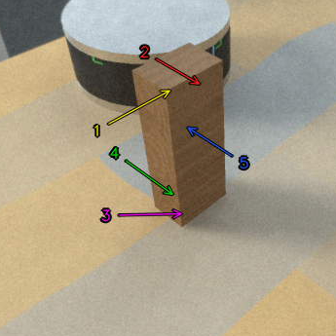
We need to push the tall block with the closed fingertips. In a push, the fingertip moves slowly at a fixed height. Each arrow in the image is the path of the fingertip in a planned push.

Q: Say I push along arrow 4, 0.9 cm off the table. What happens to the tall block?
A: It slides, and turns counterclockwise by about 35° (seen from above).
